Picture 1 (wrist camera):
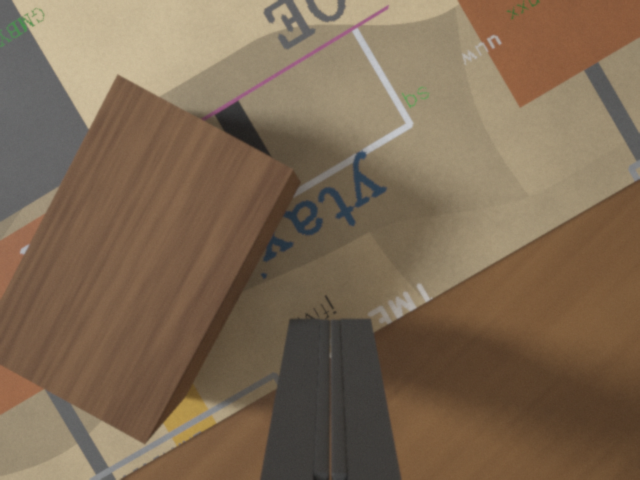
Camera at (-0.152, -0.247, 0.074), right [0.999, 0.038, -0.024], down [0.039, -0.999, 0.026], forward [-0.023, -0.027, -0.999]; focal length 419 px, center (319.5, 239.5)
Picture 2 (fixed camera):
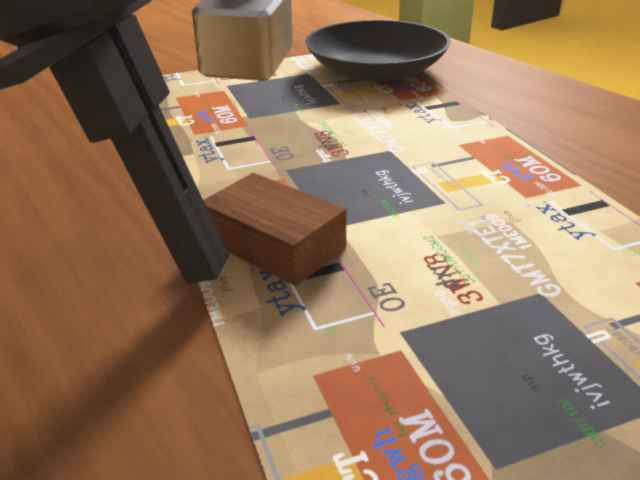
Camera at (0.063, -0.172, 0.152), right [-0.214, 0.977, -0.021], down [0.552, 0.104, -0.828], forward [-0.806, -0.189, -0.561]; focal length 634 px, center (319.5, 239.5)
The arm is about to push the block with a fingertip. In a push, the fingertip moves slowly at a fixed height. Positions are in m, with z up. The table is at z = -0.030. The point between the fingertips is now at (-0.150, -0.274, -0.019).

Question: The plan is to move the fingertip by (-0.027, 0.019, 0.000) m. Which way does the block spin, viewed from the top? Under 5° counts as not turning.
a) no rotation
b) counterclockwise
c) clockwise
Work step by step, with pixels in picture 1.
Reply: The push goes from (330, 348) to (213, 258).
In picture 1, it goes mostly left.
The center of mass is at (155, 257).
The push's line passes above the center of mass.
Pushing left, above the center of mass, turns it counterclockwise.
Answer: b

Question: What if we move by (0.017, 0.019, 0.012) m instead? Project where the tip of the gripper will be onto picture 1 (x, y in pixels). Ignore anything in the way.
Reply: (419, 275)
